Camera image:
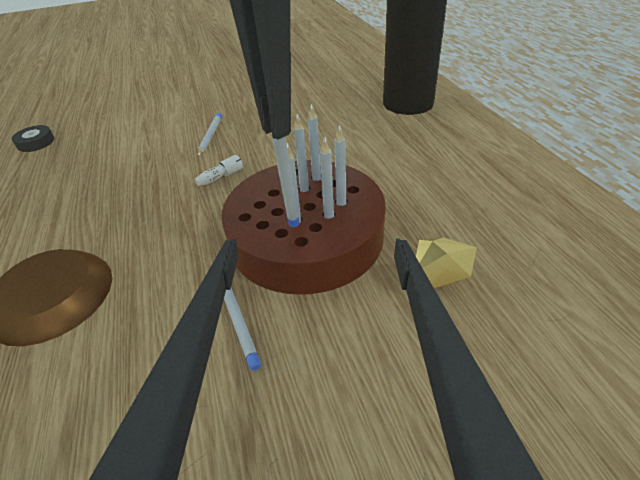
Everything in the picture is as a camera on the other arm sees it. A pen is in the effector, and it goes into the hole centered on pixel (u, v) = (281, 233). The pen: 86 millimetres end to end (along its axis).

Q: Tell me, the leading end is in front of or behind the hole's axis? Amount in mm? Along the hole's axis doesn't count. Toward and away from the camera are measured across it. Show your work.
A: Leading end at (294, 224), hole at (281, 233)
Gap along the axis ≈ 8.9 mm
Pushed straight in, it lands at (295, 233)
Its miss has a component of 2.5 px toward the viewer
Scale that way ≈ 0.96 px/mm
Offset = 2.5 / 0.96 = 2.6 mm
=> 2.6 mm in front

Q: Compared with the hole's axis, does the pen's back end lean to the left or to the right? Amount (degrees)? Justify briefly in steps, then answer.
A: Leading end at (294, 224)
50 mm back along its center line: (284, 169)
If it were straight, that would be at (286, 160)
The difference has a component of 3.1 px to the left
At about 1.7 px/mm, that's 3.1 / 1.7 = 1.8 mm
Its back end leans asin(1.8 / 50) = 2° that way, so its leading end points to the right
=> 2° left

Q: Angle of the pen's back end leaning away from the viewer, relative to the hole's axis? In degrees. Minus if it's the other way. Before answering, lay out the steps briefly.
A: Leading end at (294, 224)
50 mm back along its center line: (284, 169)
If it were straight, that would be at (286, 160)
The difference has a component of 7.7 px toward the viewer
At about 0.92 px/mm, that's 7.7 / 0.92 = 8.4 mm
Its back end leans asin(8.4 / 50) = 10° that way, so its leading end points away from the viewer
=> -10

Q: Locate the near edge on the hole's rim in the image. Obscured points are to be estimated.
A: (282, 237)

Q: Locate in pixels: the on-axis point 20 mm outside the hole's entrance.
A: (277, 210)
